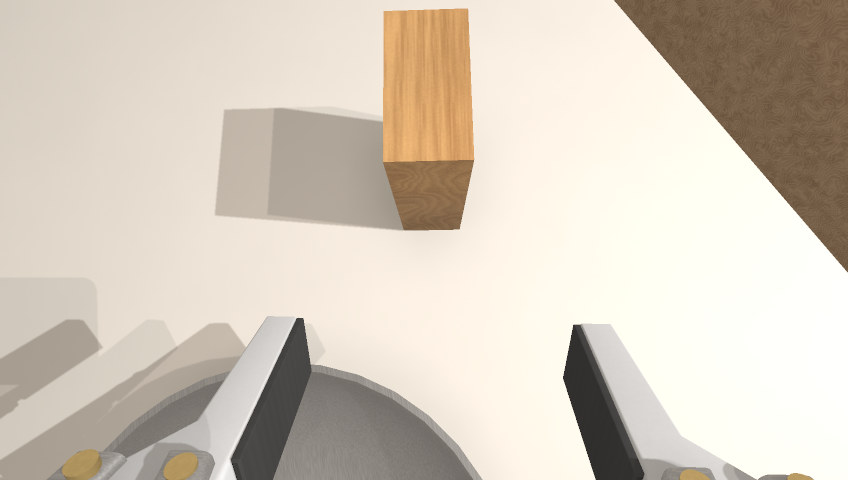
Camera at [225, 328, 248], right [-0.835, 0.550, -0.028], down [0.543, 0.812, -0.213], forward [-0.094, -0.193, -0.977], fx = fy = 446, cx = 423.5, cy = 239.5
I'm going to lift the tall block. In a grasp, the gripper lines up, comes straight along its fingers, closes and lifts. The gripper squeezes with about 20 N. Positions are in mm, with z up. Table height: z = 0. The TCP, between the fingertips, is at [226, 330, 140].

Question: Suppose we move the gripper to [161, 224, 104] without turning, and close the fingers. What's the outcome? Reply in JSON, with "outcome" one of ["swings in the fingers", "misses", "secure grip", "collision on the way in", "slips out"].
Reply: {"outcome": "secure grip"}
